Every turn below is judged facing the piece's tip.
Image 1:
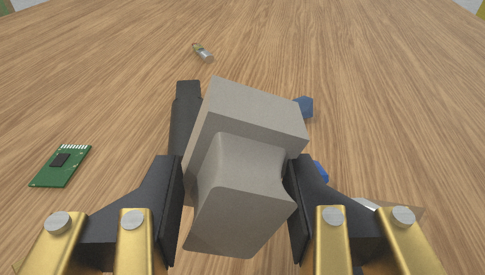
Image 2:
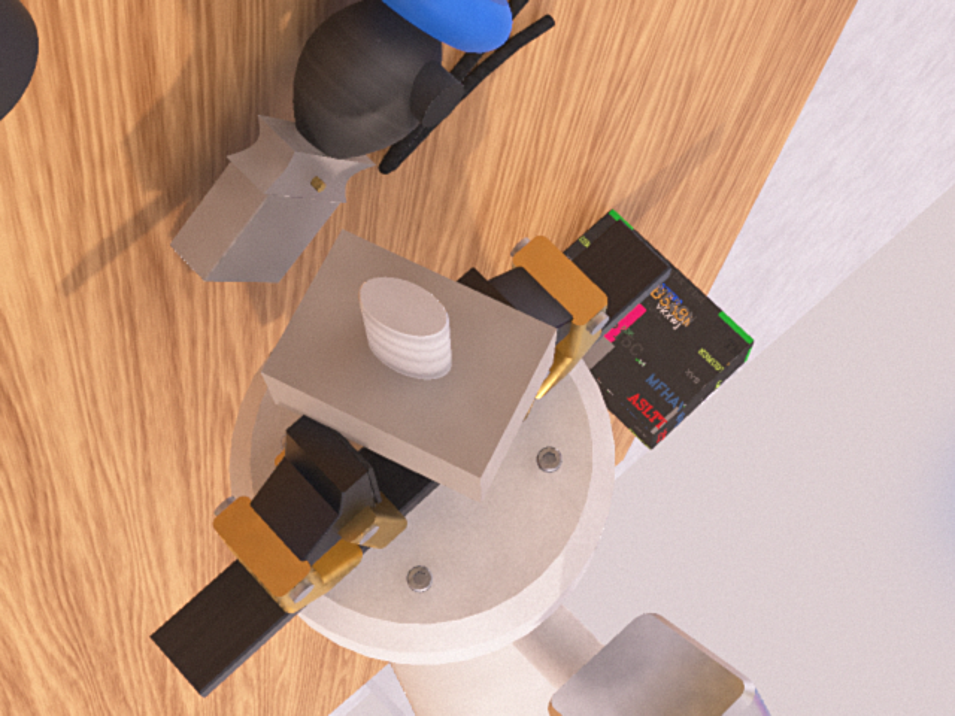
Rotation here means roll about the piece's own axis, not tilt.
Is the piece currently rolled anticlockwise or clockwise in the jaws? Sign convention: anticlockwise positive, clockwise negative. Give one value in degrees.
20
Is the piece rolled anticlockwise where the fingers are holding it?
Yes
